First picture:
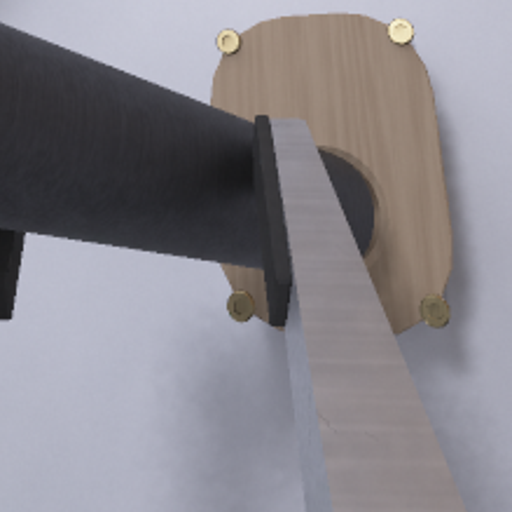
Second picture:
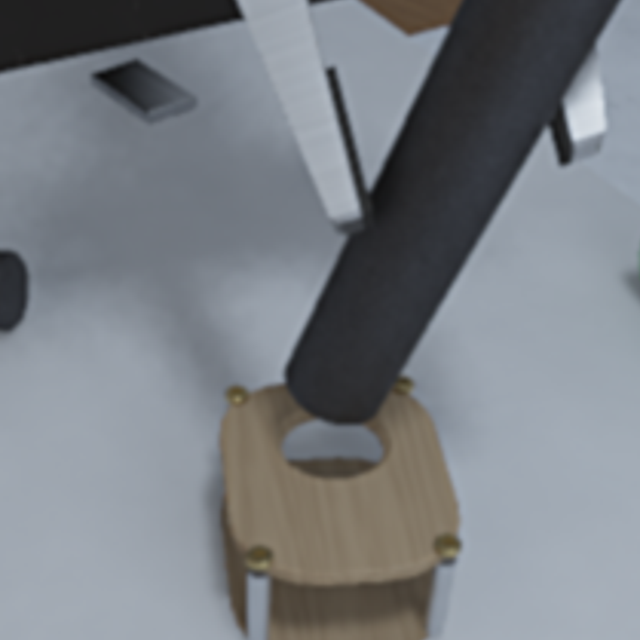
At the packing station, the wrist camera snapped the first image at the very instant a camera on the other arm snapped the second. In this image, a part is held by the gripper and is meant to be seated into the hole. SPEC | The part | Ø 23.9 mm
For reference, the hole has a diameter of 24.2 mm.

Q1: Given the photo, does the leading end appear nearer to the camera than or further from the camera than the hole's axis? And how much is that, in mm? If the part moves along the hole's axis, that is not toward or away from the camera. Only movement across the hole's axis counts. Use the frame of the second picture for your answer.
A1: 0.3 mm nearer
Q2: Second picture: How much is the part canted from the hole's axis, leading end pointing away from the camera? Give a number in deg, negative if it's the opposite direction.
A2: 5
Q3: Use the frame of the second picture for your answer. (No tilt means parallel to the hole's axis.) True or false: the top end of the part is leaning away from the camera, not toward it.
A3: False
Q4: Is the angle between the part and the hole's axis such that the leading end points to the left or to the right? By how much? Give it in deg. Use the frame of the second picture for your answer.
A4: 19° left
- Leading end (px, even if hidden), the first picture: (323, 214)
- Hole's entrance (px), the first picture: (324, 212)
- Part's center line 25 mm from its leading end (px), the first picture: (266, 198)
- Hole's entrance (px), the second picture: (332, 440)
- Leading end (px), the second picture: (329, 392)
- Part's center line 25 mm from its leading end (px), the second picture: (372, 311)
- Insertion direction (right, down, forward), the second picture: [0.02, 0.68, 0.74]
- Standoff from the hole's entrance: 14.3 mm
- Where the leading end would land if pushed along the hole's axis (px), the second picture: (326, 441)
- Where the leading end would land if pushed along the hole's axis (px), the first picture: (331, 212)
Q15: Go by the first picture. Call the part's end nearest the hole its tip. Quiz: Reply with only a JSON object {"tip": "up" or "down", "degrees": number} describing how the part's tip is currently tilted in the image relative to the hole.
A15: {"tip": "down", "degrees": 8}
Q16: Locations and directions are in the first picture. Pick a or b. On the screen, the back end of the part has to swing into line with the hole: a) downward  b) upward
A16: a
